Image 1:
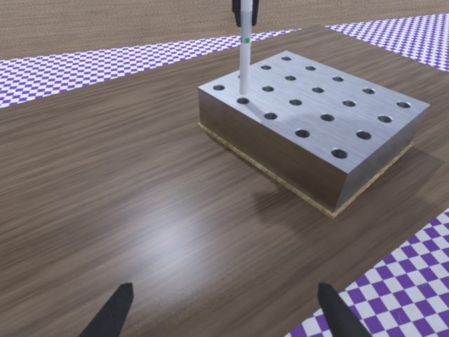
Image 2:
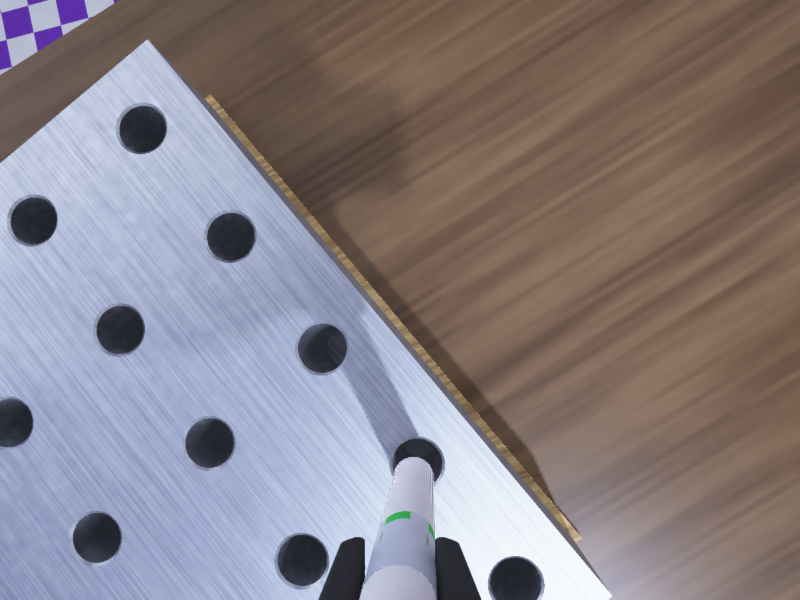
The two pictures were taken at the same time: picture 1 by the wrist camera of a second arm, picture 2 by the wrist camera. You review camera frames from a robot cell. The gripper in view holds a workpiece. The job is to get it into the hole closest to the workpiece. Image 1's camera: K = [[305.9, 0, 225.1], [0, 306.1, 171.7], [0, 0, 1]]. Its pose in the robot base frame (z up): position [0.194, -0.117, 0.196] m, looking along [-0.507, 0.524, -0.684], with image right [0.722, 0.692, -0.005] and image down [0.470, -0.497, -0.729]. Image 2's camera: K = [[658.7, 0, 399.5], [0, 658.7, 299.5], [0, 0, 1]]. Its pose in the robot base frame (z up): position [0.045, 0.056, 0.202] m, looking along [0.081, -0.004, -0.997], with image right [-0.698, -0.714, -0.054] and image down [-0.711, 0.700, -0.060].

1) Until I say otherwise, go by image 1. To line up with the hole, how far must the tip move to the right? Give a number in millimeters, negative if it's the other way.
-0.5
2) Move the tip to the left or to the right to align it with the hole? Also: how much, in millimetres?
Left, 0.5 mm
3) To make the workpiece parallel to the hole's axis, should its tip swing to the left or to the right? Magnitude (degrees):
0°
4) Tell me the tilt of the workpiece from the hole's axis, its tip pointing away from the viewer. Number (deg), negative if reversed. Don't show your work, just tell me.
0
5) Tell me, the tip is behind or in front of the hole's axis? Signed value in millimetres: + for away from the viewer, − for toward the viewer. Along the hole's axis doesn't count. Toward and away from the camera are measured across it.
1.3
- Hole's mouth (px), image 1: (243,100)
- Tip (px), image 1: (243,93)
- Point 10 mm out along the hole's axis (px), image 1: (243,91)
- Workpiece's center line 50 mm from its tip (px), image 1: (245,37)
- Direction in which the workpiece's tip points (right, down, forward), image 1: [0.01, 0.73, 0.68]
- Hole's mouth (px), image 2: (417,464)
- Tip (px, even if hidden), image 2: (413,476)
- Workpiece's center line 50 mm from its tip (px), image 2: (404,547)
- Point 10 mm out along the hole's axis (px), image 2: (415,473)
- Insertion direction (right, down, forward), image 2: [0.05, 0.06, 1.00]
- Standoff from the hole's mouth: 7.3 mm
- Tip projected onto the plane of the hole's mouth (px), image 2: (414,469)
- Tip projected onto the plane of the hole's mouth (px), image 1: (243,100)
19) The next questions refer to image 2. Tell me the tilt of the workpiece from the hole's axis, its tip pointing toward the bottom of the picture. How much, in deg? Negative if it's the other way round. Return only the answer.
0
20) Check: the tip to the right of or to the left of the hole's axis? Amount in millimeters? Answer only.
Left, 0.6 mm
